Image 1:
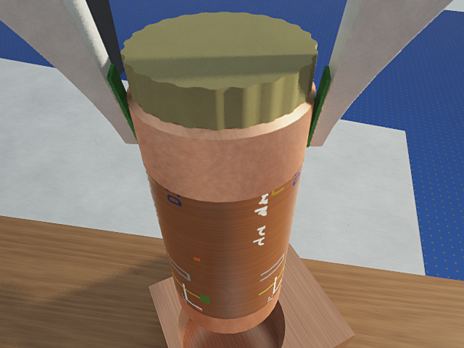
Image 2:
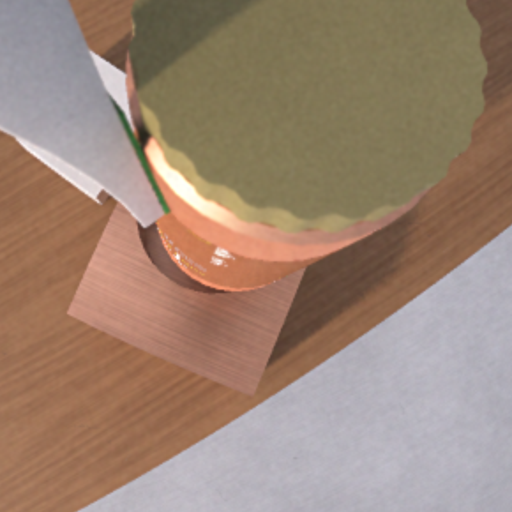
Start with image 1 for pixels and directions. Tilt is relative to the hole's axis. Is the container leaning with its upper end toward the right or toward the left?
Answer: Its upper end is leaning toward the left.
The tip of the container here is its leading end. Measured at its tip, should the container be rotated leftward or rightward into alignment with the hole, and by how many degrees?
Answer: Leftward, 2°
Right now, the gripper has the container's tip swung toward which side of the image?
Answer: Right
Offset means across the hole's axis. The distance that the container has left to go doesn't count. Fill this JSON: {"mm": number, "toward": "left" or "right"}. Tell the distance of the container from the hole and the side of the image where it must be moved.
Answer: {"mm": 3.0, "toward": "right"}
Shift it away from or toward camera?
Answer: Toward
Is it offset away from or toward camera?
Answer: Away
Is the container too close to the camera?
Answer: No.
